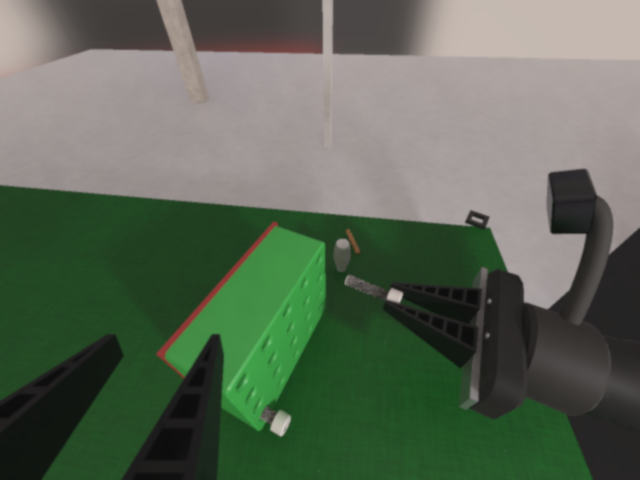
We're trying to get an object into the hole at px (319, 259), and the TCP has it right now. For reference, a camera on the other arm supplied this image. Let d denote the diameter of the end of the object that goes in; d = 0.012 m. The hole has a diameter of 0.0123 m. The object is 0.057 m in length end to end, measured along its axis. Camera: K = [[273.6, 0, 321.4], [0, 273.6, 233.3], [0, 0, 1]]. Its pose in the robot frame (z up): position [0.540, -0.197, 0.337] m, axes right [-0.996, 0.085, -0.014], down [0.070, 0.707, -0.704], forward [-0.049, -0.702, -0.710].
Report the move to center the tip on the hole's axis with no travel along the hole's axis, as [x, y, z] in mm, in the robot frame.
[0.4, 0.7, 17.6]
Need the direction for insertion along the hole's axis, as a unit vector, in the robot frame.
[0.86, -0.51, 0.00]
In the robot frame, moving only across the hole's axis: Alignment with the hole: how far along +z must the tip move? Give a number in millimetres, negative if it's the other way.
17.6
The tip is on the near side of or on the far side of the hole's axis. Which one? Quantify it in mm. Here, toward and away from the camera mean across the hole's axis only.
Unclear from this view: probably between 6.0 mm to the far side and 21.0 mm to the far side. I'd look again from closer, or from another side.
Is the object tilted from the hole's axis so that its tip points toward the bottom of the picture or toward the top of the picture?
Up
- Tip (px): [347, 279]
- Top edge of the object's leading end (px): [349, 274]
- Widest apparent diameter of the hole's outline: 12 px
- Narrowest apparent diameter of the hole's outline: 3 px
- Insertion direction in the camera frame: [-0.90, -0.30, 0.32]
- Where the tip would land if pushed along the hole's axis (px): [320, 269]
